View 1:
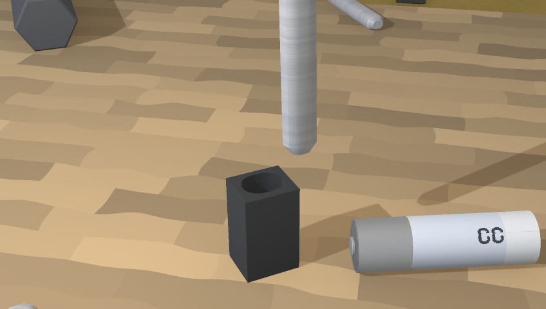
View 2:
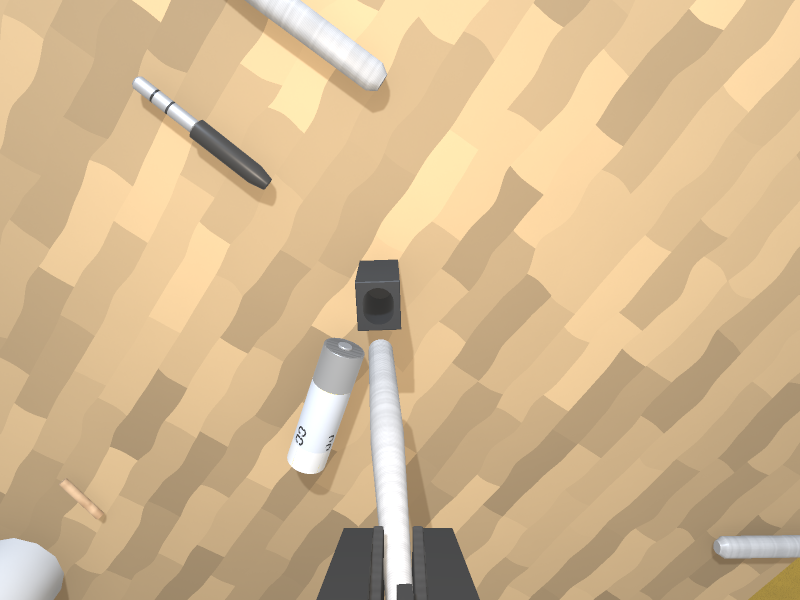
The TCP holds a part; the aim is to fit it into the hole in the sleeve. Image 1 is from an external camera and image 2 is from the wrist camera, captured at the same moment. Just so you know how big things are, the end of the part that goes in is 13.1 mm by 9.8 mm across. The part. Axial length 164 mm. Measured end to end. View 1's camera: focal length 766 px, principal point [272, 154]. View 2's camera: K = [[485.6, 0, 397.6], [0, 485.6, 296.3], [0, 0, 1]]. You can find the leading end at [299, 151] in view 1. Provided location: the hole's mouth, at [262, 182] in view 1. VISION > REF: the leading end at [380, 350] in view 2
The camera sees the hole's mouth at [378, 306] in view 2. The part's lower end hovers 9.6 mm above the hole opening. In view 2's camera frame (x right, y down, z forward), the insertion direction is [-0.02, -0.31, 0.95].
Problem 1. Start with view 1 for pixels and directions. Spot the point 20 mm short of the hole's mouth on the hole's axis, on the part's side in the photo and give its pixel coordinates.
[261, 136]
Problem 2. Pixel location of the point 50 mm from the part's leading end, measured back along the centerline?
[298, 23]
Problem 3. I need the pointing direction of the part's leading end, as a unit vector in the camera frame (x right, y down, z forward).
[0.03, 0.88, 0.47]
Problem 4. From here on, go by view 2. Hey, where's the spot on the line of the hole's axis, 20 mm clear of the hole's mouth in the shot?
[377, 323]
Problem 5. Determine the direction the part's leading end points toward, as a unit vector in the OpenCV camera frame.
[-0.07, -0.31, 0.95]
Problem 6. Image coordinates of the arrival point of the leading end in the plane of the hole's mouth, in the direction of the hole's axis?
[380, 340]
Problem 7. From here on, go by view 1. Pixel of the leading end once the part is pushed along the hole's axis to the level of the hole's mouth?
[299, 172]
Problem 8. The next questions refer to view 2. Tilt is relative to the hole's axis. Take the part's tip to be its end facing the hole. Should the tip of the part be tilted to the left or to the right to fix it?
The tip should be tilted to the right.
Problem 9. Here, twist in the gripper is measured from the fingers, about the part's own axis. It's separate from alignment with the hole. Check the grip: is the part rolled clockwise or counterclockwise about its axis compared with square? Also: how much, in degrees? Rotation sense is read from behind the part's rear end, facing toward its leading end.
0°
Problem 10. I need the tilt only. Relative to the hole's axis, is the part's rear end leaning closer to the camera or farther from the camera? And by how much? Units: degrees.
0°
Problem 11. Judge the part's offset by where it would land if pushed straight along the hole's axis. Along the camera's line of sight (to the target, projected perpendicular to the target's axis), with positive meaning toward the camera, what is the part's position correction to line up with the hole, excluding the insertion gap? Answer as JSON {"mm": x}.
{"mm": 15.7}
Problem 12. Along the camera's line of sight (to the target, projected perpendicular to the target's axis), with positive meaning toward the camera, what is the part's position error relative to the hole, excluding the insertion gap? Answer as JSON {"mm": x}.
{"mm": -15.7}
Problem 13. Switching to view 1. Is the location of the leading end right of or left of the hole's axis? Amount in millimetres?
Right, 14.2 mm
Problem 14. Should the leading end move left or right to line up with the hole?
Left
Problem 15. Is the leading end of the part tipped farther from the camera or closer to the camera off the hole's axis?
Closer
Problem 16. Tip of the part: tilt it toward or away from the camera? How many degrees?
Away, 2°
